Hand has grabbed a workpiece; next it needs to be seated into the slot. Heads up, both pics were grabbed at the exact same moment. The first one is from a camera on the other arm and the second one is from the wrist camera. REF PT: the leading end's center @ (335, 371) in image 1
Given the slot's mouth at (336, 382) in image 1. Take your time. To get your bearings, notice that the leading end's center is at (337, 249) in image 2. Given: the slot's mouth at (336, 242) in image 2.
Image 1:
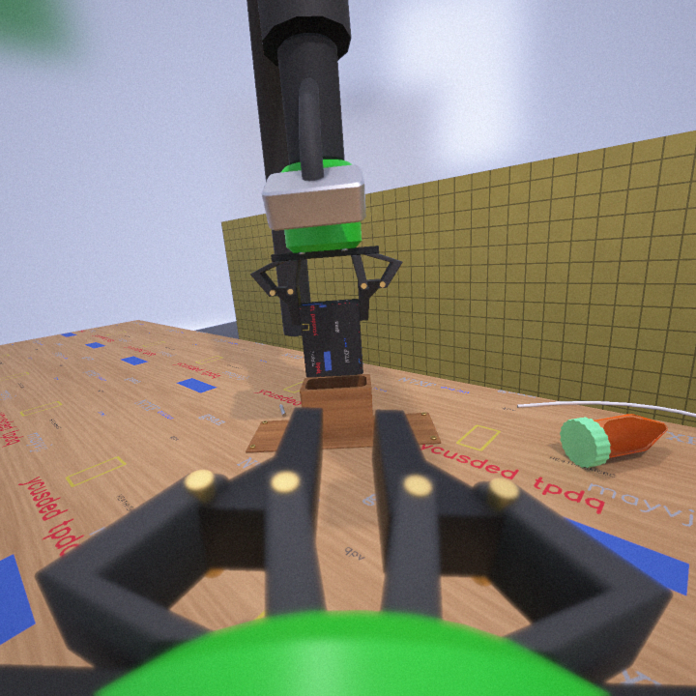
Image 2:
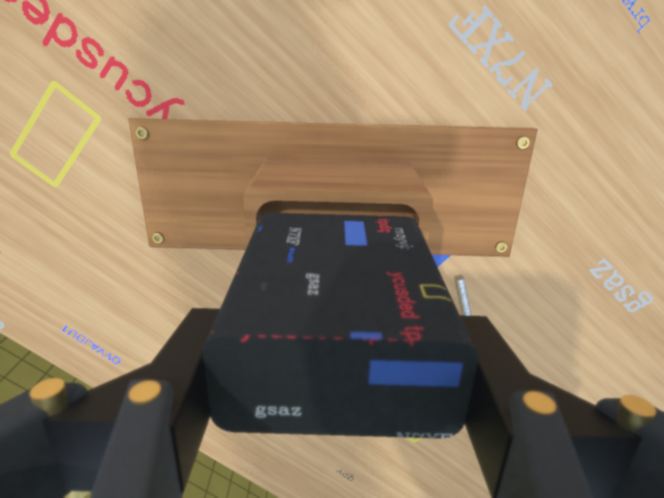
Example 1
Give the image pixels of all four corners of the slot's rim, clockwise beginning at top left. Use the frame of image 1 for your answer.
(308, 378), (366, 375), (367, 386), (304, 390)
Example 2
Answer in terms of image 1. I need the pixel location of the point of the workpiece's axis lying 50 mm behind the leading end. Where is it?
(330, 316)
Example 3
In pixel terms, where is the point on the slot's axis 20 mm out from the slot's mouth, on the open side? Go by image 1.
(334, 361)
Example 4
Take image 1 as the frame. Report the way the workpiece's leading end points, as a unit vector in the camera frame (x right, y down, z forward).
[0.08, 0.96, 0.26]
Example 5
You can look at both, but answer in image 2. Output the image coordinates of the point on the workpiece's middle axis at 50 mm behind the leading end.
(338, 348)
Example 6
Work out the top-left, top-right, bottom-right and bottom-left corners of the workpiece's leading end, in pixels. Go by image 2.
(256, 212), (420, 216), (411, 284), (260, 280)
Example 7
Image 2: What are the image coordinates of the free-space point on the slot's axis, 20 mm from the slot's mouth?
(337, 268)
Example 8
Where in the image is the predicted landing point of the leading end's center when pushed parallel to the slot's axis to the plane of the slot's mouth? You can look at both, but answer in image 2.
(336, 236)
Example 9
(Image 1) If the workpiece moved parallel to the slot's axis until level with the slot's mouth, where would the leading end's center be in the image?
(336, 383)
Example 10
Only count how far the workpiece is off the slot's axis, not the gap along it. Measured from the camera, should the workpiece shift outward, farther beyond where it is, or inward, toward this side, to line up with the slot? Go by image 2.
Outward
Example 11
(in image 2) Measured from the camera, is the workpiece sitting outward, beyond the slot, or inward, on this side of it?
Inward
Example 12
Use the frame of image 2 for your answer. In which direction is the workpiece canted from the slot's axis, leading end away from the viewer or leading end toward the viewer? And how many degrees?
0°
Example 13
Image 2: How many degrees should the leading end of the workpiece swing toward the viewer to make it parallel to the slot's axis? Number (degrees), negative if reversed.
0
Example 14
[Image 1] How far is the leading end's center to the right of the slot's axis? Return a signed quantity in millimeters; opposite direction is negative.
-0.2
